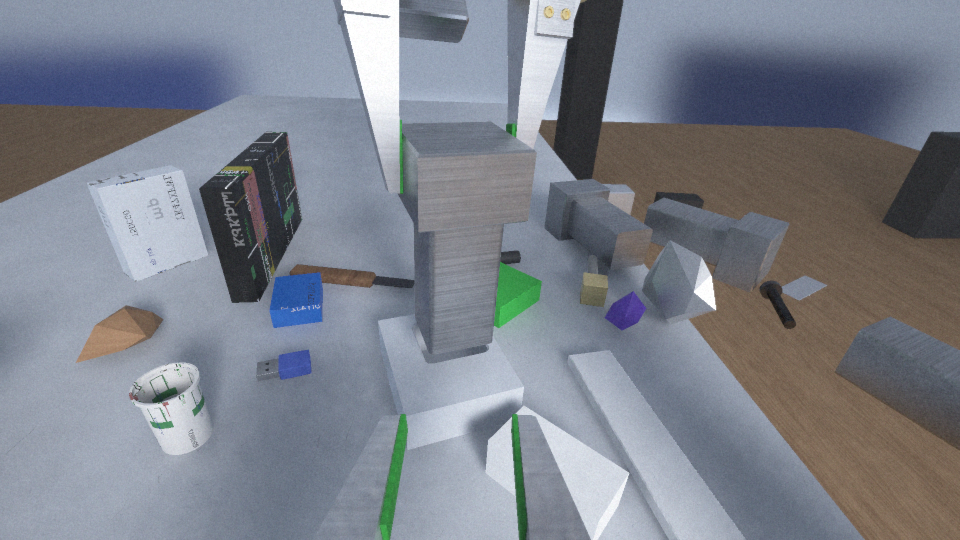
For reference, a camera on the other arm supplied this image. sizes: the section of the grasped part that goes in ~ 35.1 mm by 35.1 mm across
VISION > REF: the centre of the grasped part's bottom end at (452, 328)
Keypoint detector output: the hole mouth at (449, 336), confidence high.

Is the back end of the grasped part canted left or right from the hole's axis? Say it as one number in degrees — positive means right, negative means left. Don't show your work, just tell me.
1
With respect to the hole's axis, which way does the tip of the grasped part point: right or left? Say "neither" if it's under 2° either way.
neither
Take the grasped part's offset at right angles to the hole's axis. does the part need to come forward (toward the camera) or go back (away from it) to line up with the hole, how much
back, 12.4 mm
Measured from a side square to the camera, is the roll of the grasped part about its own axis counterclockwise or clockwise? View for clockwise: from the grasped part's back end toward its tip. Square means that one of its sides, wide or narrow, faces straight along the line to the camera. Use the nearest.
counterclockwise
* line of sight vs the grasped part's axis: 51°
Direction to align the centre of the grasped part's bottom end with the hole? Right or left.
left
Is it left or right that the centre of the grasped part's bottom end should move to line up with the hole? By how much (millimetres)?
1.9 mm left
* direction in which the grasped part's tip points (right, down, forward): [-0.06, 0.85, 0.52]
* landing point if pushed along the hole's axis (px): (452, 350)
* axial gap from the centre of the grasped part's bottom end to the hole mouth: 15.9 mm
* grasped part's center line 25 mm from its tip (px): (454, 290)
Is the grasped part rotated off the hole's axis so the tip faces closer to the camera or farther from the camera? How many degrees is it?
1° farther
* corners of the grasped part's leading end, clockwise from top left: (414, 315), (472, 305), (494, 342), (429, 355)
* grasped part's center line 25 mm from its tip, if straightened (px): (453, 290)
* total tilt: 1°
